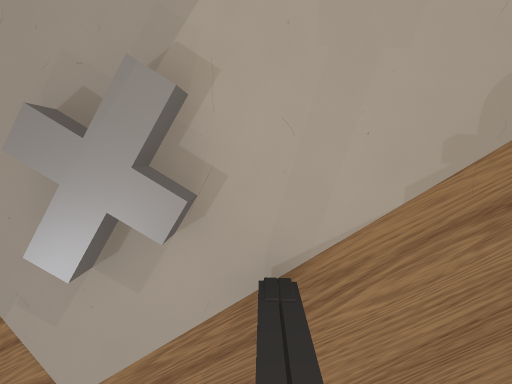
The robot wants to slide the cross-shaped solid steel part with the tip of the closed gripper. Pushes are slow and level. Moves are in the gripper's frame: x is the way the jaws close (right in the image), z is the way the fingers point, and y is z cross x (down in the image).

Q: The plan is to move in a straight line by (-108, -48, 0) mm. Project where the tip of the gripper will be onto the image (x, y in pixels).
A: (73, 201)

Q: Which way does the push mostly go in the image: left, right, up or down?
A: left

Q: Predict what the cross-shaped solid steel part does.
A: It slides, and turns clockwise by about 45° (seen from above).

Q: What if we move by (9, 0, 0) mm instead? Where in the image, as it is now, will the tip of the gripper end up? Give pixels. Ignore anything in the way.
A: (293, 294)
